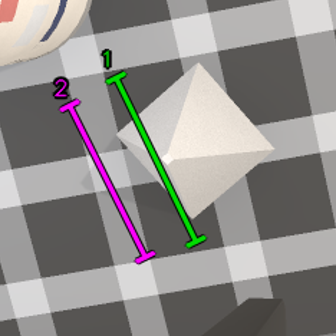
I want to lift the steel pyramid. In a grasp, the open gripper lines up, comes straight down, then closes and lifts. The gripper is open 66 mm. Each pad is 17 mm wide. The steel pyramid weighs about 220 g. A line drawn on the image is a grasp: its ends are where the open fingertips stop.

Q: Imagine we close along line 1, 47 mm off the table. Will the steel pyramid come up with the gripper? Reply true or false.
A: false
